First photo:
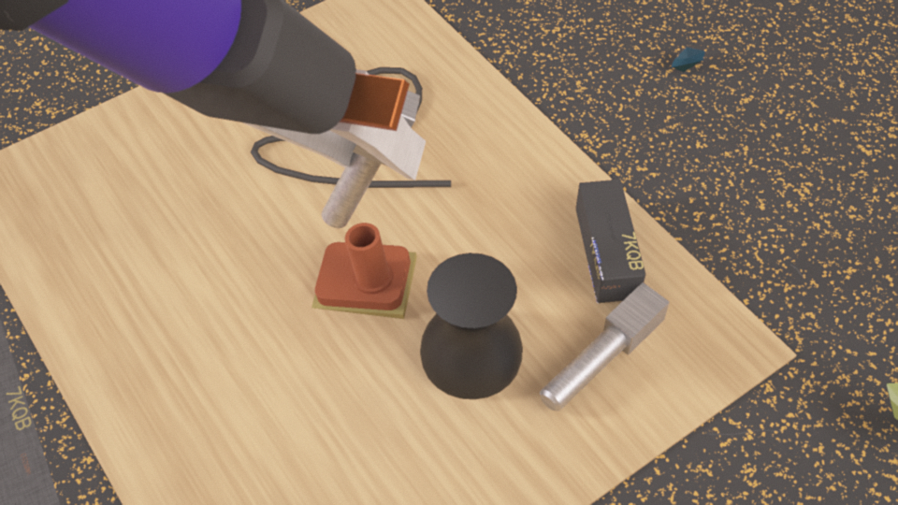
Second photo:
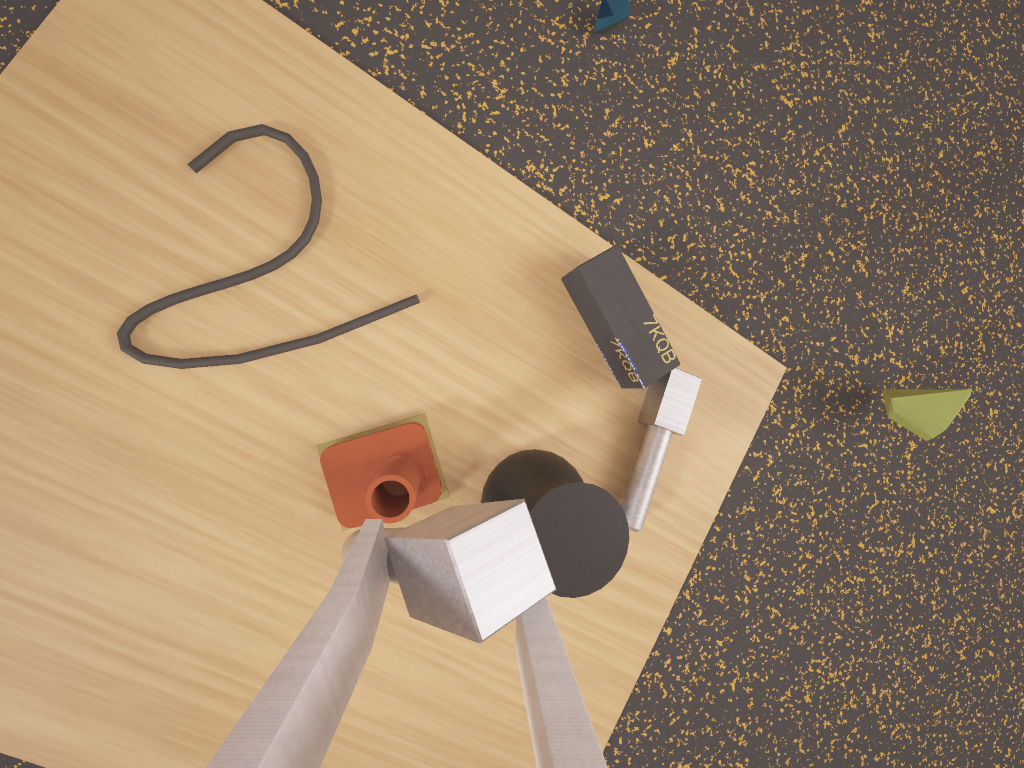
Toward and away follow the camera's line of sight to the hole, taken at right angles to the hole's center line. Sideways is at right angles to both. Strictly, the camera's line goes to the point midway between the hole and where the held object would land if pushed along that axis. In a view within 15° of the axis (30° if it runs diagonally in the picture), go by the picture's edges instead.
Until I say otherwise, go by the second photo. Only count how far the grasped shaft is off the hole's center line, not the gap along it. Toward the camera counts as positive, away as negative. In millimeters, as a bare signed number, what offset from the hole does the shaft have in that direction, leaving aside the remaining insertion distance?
-13.3

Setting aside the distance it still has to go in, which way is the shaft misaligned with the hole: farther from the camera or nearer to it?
Farther

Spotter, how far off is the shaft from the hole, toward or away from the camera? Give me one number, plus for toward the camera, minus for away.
-13.3 mm

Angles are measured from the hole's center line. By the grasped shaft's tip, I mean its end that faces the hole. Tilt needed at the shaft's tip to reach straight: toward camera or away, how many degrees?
Toward, 26.1°

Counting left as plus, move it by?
-1.5 mm

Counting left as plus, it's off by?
1.5 mm

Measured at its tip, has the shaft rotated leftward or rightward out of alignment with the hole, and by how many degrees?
Leftward, 16.4°

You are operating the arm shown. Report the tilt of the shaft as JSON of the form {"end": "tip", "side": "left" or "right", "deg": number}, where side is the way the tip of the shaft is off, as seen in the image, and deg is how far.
{"end": "tip", "side": "left", "deg": 16.4}

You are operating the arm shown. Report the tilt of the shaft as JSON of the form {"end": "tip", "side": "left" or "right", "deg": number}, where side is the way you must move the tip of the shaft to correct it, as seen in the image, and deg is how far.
{"end": "tip", "side": "right", "deg": 16.4}
